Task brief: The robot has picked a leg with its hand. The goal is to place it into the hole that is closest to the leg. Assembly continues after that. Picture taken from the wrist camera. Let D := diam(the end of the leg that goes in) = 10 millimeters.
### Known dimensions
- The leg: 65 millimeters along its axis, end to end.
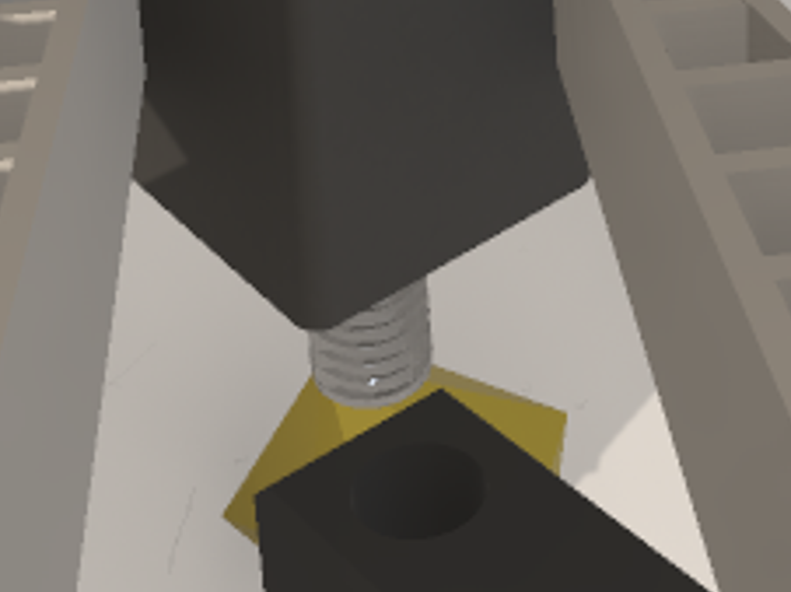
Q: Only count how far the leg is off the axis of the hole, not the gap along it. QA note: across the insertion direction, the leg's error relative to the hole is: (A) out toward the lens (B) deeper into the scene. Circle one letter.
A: B
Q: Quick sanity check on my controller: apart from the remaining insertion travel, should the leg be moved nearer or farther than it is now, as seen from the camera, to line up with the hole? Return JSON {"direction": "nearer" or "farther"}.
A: {"direction": "nearer"}
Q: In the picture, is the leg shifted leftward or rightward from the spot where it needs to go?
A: It's shifted leftward.
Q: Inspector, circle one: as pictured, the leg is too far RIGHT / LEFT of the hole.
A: Left
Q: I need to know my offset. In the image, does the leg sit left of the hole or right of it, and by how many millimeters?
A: Left of it, 2.9 mm
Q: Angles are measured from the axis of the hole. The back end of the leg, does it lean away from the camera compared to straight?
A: No
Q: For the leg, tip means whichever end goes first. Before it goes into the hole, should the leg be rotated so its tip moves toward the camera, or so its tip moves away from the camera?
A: It should be rotated so its tip moves toward the camera.
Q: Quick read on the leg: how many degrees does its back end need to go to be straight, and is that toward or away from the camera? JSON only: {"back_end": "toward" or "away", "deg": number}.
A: {"back_end": "away", "deg": 5}
